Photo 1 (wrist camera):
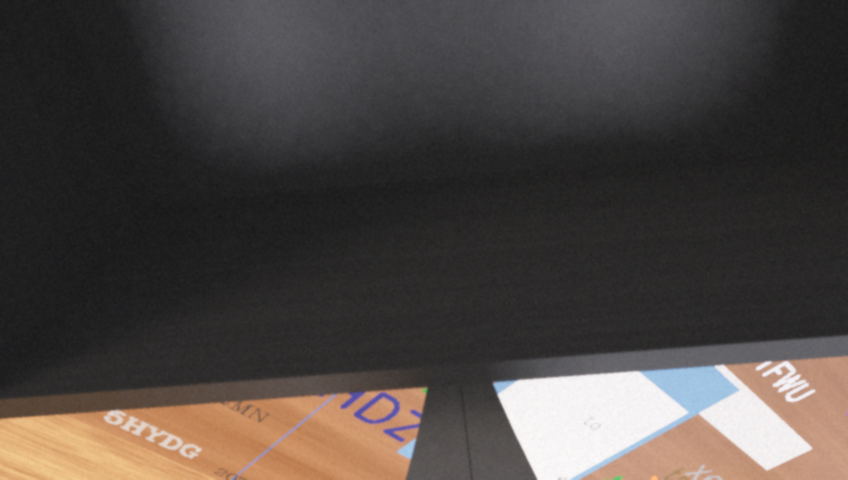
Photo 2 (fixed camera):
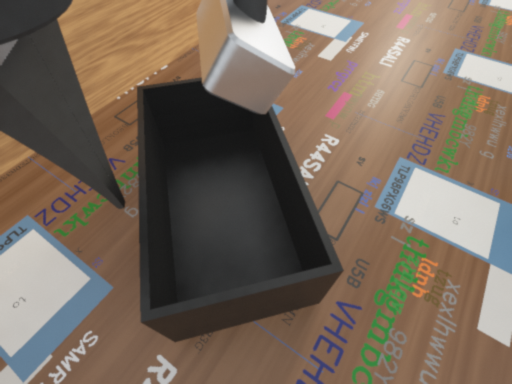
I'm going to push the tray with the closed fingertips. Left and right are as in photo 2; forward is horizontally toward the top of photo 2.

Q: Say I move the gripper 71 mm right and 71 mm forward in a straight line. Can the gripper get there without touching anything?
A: No.
